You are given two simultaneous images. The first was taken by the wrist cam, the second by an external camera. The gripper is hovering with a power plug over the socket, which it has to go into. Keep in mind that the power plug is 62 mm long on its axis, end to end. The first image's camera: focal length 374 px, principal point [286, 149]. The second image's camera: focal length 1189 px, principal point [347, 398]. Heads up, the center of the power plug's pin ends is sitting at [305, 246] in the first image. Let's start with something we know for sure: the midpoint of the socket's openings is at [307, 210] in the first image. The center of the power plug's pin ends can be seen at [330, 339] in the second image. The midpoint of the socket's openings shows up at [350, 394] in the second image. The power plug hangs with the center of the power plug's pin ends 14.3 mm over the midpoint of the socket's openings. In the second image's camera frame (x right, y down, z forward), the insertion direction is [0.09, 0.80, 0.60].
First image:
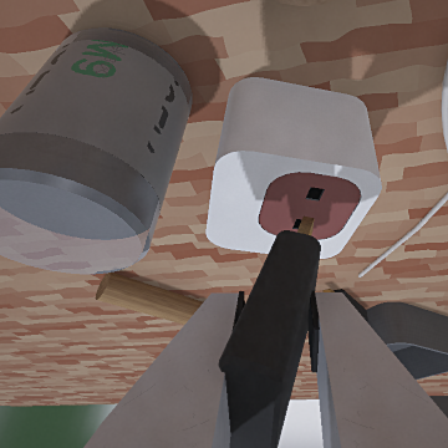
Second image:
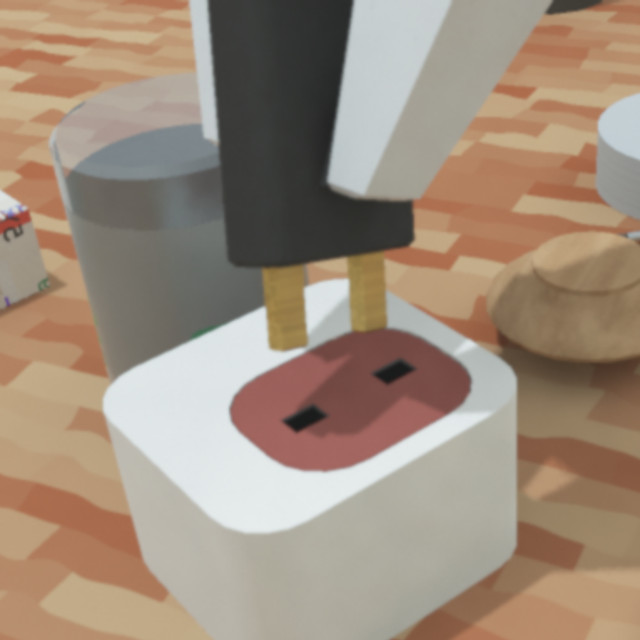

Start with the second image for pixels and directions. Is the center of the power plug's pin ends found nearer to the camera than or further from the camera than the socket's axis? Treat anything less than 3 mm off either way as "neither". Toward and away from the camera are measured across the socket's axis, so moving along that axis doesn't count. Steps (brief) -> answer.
The second image: tip at [330, 339], socket at [350, 394]
The first image: tip at [305, 246], socket at [307, 210]
Let g be the gap along the axis, d the offset away from the second image's camera, and s the offset to the right in the second image
s ≈ -2.6 mm
In the second image it looks 10.6 mm out along the axis: 0.8 g + 0.6 d = 10.6
In the first image it looks 13.5 mm out along the axis: 0.83 g - 0.42 d - 0.37 s = 13.5
Solving: g = 14.4 mm, d = -1.5 mm
Answer: neither
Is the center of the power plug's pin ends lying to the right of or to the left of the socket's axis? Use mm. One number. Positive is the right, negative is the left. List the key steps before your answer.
Tip at [330, 339], socket at [350, 394]
Gap along the axis ≈ 14.3 mm
Pushed straight in, it lands at [337, 400]
Its miss has a component of 13.4 px to the left
Scale that way ≈ 5.11 px/mm
Offset = 13.4 / 5.11 = 2.6 mm
Answer: -2.6
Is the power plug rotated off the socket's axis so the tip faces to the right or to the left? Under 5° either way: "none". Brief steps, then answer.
Tip at [330, 339]
50 mm back along its center line: [313, 63]
If it were straight, that would be at [300, 86]
The difference has a component of 15.5 px to the right
At about 5.86 px/mm, that's 15.5 / 5.86 = 2.6 mm
Its back end leans asin(2.6 / 50) = 3° that way, so its tip points to the left
Answer: none
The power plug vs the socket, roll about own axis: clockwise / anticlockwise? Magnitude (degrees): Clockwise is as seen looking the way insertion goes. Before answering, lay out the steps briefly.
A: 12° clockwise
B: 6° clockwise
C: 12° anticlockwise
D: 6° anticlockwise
Across its tip, its midline runs from [322, 338] to [338, 340]
Matched to the socket, that would run from [324, 338] to [336, 340]
So it's rolled about 12° anticlockwise
Answer: C
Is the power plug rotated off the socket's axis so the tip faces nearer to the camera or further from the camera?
nearer
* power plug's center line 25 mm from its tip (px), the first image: [288, 296]
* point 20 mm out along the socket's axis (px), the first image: [308, 256]
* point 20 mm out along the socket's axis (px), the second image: [340, 308]
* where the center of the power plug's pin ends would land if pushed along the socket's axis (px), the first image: [305, 214]
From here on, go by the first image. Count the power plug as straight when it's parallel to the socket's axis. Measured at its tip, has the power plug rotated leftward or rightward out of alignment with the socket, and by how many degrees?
Rightward, 13°
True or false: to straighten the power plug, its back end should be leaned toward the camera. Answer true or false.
false
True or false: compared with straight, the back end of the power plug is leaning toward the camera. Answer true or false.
true
